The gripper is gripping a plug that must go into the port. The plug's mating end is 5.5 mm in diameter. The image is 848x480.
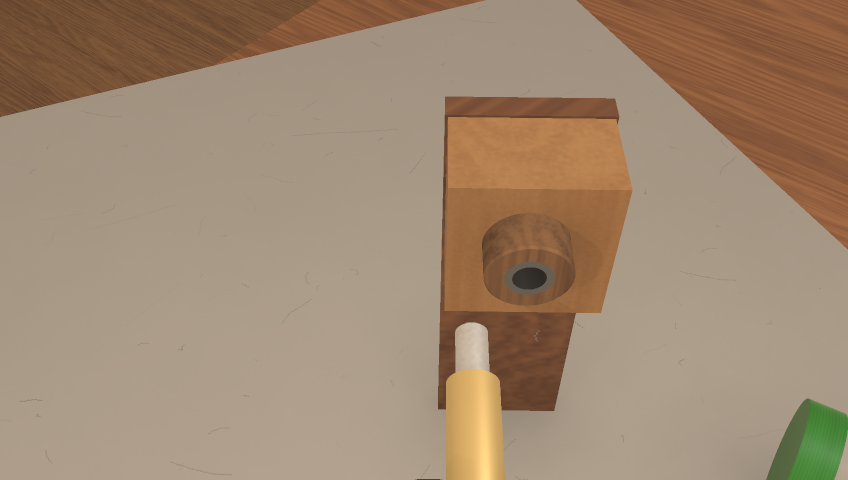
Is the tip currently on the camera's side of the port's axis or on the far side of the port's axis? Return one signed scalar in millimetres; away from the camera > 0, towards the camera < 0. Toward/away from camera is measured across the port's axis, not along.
+3
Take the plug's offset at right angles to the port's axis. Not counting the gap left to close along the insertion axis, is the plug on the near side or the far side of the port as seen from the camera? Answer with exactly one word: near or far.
far
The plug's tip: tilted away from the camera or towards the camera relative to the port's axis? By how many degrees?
0°
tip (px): (471, 328)
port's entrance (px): (529, 278)
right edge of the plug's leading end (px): (482, 328)
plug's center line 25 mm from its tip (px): (475, 465)
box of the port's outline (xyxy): [512, 267, 546, 289]
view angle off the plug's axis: 53°
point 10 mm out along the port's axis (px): (533, 325)
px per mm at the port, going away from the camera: 3.8
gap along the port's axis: 8 mm
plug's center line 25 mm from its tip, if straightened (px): (475, 465)
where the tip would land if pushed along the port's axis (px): (470, 294)
